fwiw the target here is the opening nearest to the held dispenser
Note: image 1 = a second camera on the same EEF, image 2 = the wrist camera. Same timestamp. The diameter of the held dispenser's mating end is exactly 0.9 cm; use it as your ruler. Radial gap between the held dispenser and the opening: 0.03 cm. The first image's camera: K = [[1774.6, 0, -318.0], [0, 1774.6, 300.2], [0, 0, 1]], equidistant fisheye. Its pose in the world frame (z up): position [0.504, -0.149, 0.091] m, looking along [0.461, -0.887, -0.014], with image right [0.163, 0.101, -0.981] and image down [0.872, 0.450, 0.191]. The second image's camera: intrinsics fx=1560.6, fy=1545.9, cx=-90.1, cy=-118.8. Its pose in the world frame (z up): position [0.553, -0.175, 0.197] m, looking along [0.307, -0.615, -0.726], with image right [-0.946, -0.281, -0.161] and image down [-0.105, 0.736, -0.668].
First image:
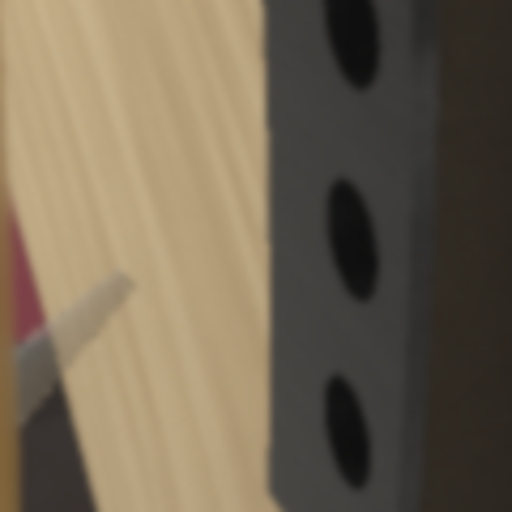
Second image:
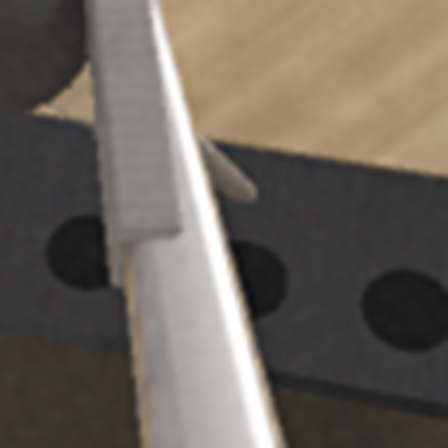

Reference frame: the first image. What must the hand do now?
Tilt the held dispenser's tail end 32 degrees toward the top of the picture and 10 degrees toward the viewer, pivoting on its tip. Shift the held dispenser 1 mm toward the bottom of the picture. Then guide it straight in.
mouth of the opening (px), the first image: [351, 240]
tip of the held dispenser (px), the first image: [127, 278]
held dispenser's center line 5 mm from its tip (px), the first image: [77, 325]
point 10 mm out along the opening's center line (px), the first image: [230, 265]
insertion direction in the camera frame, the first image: [0.98, -0.19, 0.01]
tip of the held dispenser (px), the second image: [249, 195]
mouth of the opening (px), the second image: [243, 280]
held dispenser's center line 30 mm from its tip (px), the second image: [59, 60]
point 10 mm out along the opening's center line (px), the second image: [242, 234]
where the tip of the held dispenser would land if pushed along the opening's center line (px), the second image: [249, 281]
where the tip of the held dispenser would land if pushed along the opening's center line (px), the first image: [352, 232]
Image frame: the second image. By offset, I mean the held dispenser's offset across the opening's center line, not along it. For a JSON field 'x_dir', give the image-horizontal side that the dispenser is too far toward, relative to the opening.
right
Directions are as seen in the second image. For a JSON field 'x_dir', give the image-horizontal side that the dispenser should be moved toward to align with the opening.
left
